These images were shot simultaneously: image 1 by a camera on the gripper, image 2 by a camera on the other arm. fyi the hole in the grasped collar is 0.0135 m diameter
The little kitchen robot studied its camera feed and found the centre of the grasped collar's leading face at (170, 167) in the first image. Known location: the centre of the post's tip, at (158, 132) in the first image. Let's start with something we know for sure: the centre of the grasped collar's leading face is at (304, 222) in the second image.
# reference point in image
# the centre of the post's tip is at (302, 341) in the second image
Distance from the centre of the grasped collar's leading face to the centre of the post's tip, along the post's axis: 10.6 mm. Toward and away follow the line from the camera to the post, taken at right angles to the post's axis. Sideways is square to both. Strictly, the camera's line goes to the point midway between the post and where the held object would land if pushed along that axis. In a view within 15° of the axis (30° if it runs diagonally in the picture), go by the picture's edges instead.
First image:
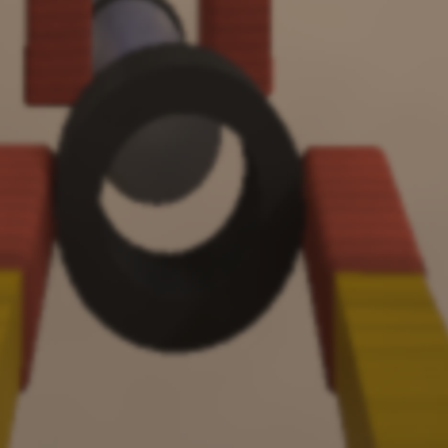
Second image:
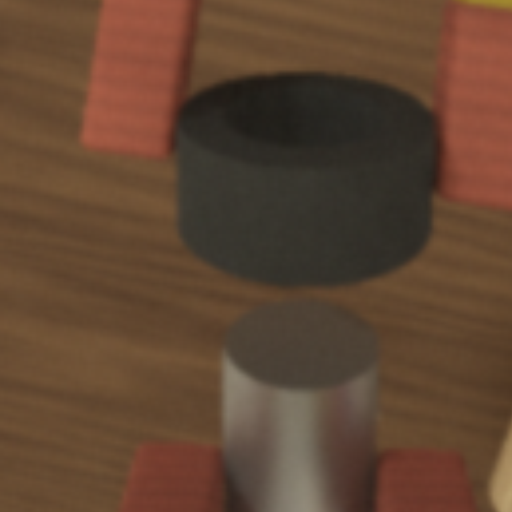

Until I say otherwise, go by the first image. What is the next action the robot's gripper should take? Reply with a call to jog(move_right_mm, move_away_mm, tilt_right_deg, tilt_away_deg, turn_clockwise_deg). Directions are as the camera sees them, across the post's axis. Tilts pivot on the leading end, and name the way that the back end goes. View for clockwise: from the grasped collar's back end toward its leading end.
jog(0.0, 0.0, 0, 0, 0)
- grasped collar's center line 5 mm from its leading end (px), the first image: (176, 186)
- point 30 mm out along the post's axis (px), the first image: (199, 255)
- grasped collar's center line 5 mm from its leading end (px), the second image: (305, 164)
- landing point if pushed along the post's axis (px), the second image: (302, 341)
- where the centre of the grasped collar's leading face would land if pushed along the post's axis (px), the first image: (158, 132)
